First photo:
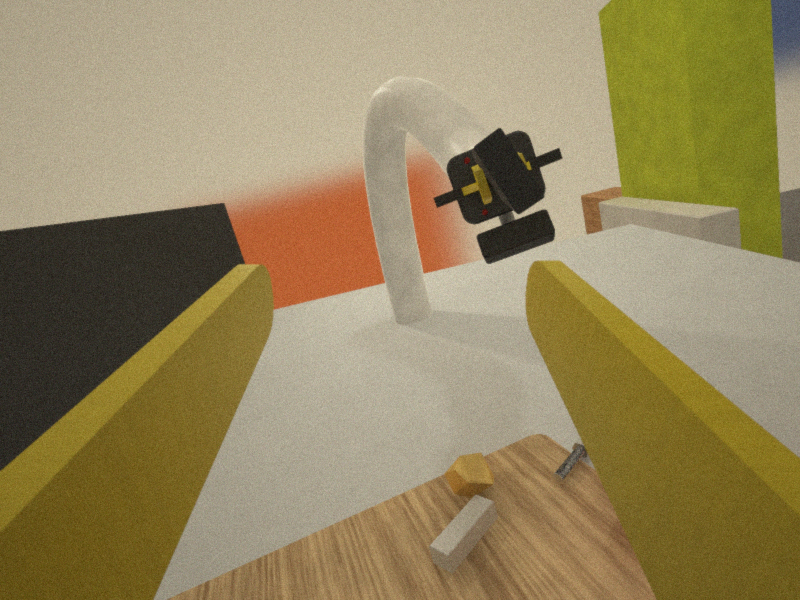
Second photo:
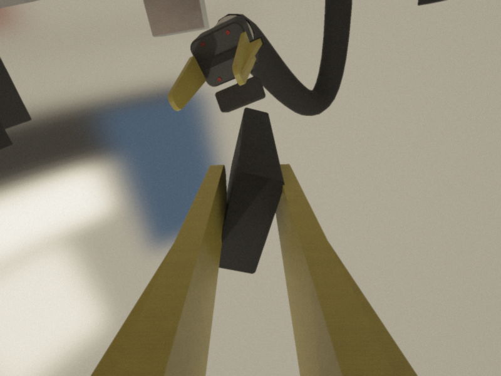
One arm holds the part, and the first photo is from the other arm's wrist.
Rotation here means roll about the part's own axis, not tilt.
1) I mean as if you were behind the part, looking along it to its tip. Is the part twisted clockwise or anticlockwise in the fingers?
clockwise
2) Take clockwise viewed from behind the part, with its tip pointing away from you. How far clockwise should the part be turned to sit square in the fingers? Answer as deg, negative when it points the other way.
-14
